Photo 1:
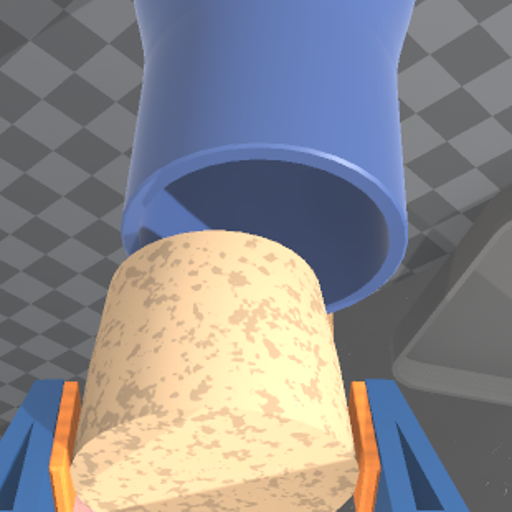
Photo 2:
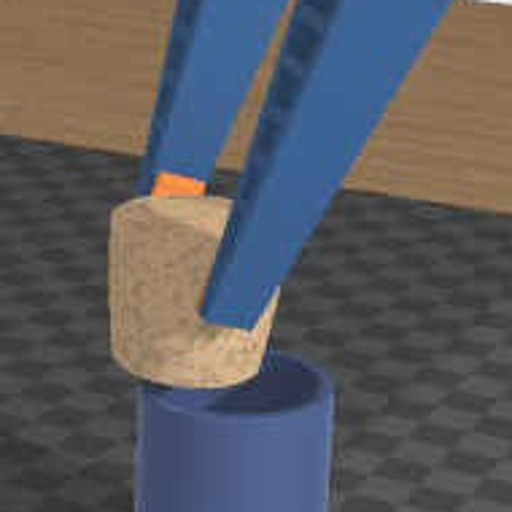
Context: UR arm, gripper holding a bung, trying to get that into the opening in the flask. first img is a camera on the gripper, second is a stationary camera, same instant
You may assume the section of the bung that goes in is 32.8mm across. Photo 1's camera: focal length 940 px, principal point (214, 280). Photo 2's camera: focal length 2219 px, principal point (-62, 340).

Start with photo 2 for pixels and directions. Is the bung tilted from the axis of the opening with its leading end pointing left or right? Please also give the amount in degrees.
4° left
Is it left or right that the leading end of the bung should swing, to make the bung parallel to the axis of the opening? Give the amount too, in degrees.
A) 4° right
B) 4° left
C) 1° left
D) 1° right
A
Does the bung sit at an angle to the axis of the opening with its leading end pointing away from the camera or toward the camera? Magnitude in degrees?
2° away
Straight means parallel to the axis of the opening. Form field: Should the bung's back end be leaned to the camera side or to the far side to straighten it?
The back end should be leaned 2° to the far side.
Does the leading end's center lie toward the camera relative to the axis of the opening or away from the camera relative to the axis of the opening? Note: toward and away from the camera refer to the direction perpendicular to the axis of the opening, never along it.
away
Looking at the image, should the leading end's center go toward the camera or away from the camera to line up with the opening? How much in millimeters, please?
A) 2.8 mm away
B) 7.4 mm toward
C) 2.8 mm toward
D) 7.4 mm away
C
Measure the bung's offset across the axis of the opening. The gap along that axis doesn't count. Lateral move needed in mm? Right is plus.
10.0 mm
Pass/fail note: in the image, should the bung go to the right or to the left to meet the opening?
To the right
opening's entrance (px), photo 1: (262, 245)
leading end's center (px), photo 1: (214, 300)
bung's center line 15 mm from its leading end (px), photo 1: (214, 392)
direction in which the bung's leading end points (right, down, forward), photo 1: [0.00, -0.78, 0.62]
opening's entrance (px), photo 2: (236, 380)
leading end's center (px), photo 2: (185, 356)
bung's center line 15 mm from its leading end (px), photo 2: (193, 286)
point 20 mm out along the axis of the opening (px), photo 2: (240, 284)
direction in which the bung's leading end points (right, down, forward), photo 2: [-0.06, 0.91, 0.41]
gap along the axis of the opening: 3.6 mm
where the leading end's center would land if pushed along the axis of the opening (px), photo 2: (185, 372)
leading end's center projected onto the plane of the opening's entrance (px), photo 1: (216, 279)
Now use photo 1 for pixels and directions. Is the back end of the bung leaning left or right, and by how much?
Right, 3°
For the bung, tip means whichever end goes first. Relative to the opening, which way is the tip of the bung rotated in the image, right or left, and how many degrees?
Left, 3 degrees
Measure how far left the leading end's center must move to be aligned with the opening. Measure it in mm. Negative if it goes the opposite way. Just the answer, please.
-6.1
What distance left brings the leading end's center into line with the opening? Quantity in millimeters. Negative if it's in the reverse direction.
-6.1
